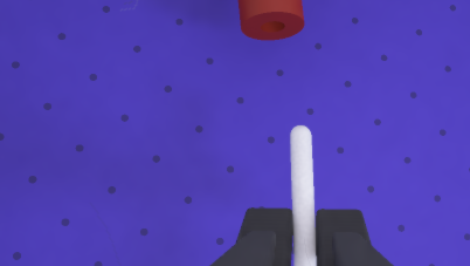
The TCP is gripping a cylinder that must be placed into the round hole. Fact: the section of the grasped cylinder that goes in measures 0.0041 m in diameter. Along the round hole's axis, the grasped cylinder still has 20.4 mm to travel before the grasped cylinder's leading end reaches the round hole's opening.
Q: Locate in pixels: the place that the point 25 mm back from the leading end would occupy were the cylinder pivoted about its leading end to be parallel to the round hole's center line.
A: (315, 258)

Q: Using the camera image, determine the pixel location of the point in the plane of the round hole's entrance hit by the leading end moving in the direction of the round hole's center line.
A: (288, 24)

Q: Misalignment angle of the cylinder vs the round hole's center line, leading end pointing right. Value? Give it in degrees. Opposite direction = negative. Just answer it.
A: 4

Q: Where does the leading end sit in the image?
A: (300, 126)

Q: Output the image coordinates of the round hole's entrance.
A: (272, 26)

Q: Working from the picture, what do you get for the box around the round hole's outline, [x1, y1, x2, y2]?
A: [260, 21, 284, 32]

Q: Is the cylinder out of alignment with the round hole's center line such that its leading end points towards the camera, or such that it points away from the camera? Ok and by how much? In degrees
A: away, 8°

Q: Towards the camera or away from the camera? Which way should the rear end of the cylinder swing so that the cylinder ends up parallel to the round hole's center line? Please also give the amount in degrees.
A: away, 8°
